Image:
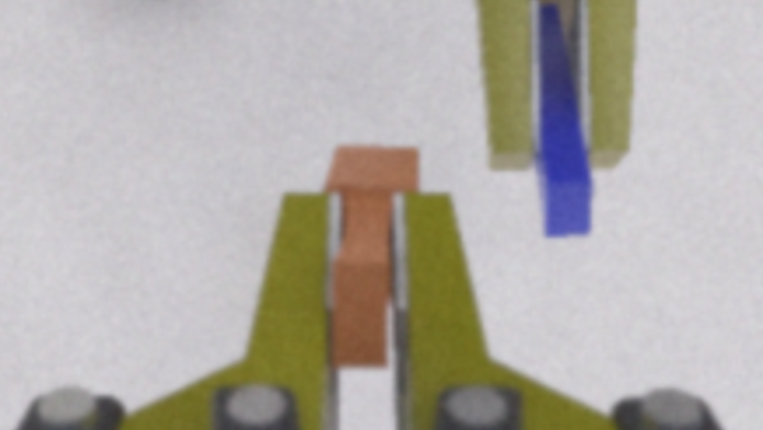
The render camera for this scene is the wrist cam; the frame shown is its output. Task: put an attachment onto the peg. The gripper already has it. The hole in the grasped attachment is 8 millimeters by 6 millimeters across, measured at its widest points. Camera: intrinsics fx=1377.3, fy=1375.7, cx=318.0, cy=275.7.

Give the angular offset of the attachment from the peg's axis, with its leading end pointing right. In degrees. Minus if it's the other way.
-1
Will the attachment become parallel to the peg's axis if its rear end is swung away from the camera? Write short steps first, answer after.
If it were straight, the attachment would be seen about 30° from end-on
It's seen about 14° from end-on
Its rear end leans 30 - 14 = 16° toward the camera, so its leading end points away from the camera
=> Yes
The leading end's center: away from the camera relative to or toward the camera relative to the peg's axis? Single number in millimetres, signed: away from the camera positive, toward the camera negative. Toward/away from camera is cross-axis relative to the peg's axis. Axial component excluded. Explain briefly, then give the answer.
Leading end at (376, 195), peg at (568, 210)
Gap along the axis ≈ 4.0 mm
Pushed straight on, it lands at (377, 179)
Its miss has a component of 41.6 px toward the camera
Scale that way ≈ 7.04 px/mm
Offset = 41.6 / 7.04 = 5.9 mm
=> -5.9
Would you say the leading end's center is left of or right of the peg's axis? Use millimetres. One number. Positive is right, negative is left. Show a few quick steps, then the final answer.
Leading end at (376, 195), peg at (568, 210)
Gap along the axis ≈ 4.0 mm
Pushed straight on, it lands at (377, 179)
Its miss has a component of 189.2 px left
Scale that way ≈ 8.17 px/mm
Offset = 189.2 / 8.17 = 23.2 mm
=> -23.2
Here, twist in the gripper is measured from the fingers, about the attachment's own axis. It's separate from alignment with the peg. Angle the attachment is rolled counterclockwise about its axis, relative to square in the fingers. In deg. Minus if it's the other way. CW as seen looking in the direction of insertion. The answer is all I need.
-1
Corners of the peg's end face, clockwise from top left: (546, 183), (593, 182), (590, 236), (544, 237)
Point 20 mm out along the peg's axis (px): (583, 301)
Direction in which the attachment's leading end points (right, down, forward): [0.07, -0.30, 0.95]
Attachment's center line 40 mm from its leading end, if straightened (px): (362, 402)
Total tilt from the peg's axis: 16°
